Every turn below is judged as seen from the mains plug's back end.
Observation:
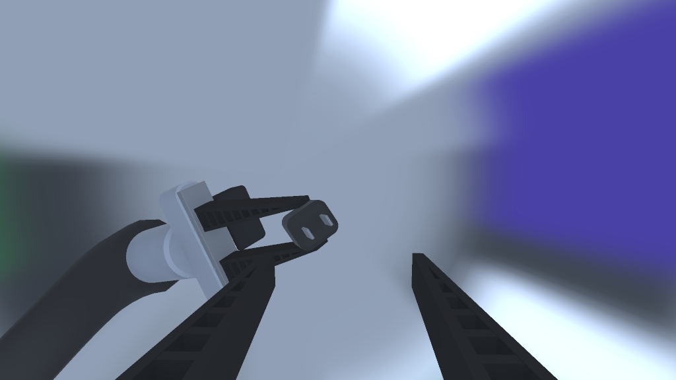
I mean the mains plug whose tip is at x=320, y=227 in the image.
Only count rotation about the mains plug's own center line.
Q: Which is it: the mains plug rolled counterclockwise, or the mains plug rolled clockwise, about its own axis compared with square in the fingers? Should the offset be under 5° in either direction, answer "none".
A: Clockwise
